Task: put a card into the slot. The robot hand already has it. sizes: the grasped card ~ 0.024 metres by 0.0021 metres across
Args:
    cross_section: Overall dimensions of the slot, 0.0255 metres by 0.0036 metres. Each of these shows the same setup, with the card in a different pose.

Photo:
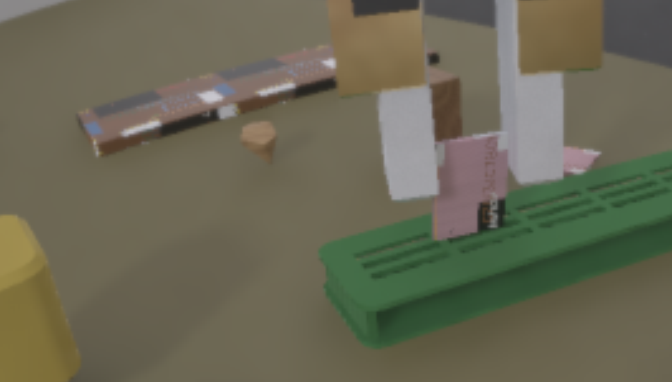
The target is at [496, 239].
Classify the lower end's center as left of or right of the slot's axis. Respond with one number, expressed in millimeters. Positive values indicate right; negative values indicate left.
-8.5

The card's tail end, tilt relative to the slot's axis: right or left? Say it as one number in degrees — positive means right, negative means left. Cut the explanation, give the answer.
4

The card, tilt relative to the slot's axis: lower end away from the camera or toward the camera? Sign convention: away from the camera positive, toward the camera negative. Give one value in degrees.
1

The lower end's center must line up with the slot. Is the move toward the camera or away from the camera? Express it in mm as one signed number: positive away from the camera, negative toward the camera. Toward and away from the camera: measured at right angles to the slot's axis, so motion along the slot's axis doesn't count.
-3.3

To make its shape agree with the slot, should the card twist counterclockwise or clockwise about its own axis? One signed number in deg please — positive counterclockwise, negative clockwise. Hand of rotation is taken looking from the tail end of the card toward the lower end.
2
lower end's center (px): [468, 232]
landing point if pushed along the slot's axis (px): [468, 235]
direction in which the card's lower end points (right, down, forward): [-0.04, 0.81, 0.59]

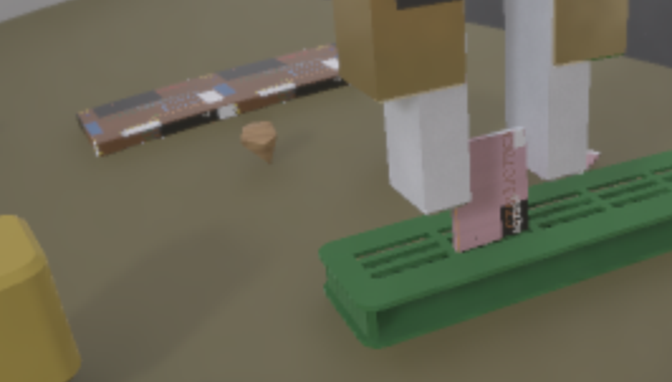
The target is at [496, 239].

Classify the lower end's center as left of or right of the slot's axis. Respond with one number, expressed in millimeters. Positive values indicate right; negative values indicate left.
-1.1

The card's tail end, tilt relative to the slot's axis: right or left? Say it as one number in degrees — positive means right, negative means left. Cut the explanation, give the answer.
-2

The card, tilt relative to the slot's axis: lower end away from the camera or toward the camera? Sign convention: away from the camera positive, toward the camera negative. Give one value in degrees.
-2

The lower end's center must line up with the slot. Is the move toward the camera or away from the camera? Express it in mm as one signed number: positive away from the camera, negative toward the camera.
12.1

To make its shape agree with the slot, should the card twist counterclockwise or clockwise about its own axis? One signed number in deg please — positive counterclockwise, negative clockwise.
-1
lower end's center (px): [492, 239]
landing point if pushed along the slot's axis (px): [492, 260]
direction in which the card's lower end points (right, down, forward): [0.06, 0.83, 0.55]

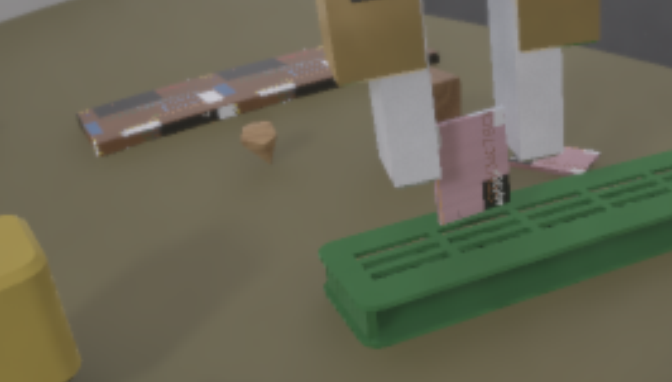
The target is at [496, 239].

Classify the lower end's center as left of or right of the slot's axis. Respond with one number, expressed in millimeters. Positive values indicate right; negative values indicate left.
-6.2

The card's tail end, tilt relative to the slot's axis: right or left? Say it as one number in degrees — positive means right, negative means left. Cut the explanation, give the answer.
-3

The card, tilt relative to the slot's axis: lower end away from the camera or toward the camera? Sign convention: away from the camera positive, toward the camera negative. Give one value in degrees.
3

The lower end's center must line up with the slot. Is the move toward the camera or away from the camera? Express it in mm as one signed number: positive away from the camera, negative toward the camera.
-3.5

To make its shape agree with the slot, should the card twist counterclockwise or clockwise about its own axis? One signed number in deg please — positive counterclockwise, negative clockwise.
1
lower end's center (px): [475, 212]
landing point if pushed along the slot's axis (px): [475, 234]
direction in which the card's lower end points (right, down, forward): [0.07, 0.79, 0.61]

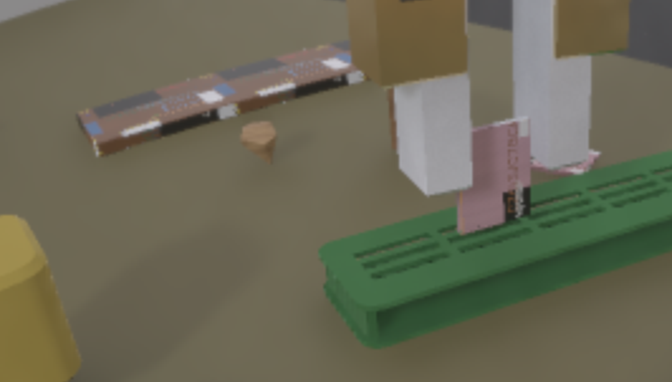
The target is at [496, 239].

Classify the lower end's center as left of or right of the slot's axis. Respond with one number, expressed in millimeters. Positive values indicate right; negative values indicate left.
-0.4

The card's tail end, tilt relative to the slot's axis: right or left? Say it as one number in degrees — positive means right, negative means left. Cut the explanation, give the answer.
0

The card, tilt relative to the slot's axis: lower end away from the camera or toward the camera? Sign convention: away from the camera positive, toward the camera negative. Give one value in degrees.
0

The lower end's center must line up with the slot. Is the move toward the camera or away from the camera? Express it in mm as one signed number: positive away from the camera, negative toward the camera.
0.6

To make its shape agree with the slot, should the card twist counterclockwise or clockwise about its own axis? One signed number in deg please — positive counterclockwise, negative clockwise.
0
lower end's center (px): [494, 223]
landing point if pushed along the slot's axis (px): [494, 240]
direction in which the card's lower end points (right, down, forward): [0.02, 0.82, 0.57]

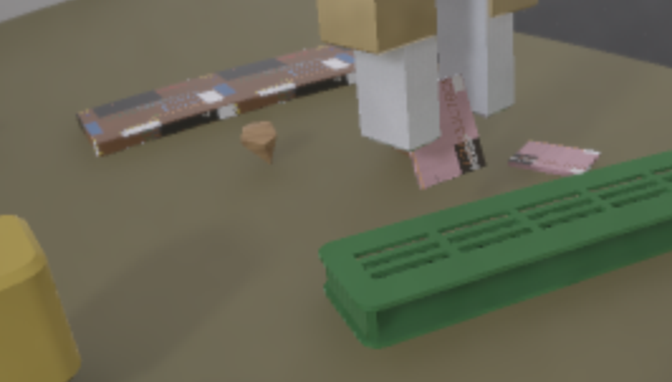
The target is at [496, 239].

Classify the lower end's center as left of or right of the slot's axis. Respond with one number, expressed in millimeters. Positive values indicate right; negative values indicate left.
-12.8

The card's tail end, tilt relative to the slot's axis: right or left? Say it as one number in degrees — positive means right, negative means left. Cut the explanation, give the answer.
-13

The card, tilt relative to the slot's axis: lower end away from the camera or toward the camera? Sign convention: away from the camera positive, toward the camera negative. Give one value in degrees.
-14

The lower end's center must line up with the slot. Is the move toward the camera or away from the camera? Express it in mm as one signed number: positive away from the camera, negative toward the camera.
-25.7

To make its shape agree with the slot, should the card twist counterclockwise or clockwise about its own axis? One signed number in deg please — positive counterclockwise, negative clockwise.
1
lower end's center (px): [453, 177]
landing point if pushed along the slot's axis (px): [454, 203]
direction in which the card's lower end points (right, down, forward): [0.26, 0.90, 0.35]

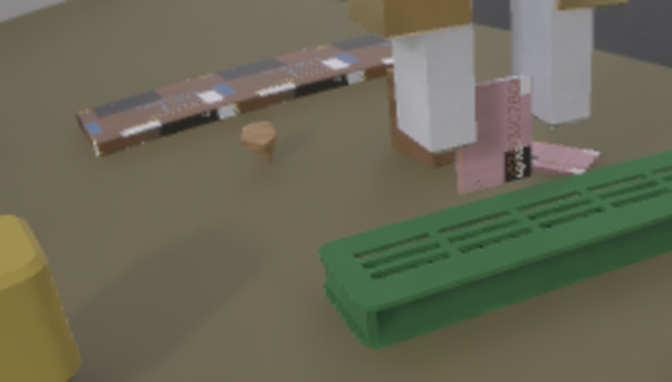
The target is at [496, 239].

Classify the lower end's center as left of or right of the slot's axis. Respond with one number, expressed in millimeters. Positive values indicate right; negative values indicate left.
0.0

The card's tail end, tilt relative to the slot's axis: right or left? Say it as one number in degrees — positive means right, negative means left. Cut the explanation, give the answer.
0

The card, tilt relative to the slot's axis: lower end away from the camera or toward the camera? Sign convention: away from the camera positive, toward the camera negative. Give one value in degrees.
0

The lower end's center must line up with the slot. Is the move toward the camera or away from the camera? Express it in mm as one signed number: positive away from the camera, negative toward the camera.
0.0

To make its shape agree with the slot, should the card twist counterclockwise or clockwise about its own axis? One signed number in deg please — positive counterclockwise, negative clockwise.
0
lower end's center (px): [495, 184]
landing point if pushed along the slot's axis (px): [496, 239]
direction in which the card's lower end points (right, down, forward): [0.02, 0.82, 0.57]

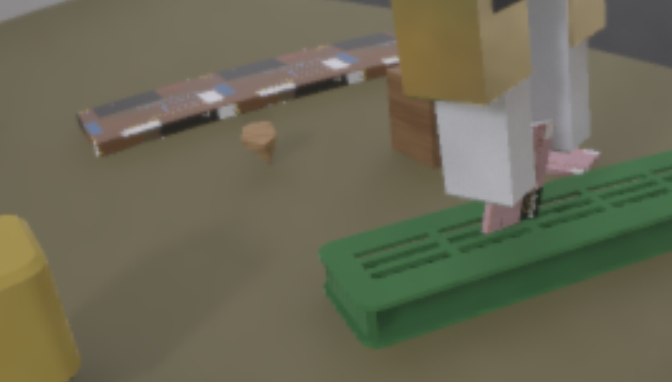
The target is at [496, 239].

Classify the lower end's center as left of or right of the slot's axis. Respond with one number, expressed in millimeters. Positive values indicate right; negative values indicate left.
4.6

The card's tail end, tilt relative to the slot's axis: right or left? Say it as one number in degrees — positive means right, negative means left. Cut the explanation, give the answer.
9

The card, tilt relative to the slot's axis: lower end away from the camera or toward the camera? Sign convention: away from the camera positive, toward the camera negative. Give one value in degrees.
-2

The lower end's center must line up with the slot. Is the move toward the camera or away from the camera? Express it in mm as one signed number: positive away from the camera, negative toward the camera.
-2.6

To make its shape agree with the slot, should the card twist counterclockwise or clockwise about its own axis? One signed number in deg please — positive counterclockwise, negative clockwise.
-17
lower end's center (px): [510, 223]
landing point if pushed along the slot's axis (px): [510, 235]
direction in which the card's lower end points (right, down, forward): [-0.13, 0.83, 0.54]

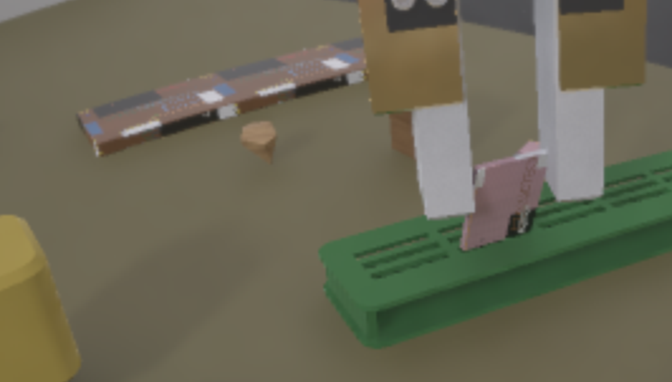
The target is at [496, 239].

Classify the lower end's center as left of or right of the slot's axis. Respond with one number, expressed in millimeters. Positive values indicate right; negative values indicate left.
0.1

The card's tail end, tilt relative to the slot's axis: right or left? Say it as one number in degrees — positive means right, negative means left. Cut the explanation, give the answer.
9

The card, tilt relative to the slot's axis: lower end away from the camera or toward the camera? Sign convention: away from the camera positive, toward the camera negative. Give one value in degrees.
16

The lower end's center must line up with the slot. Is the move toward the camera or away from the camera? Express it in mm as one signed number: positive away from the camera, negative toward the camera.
0.2

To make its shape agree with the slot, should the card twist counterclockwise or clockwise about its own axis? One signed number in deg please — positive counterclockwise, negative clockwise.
0
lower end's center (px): [496, 238]
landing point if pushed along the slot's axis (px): [496, 239]
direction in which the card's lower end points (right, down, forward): [-0.13, 0.63, 0.77]
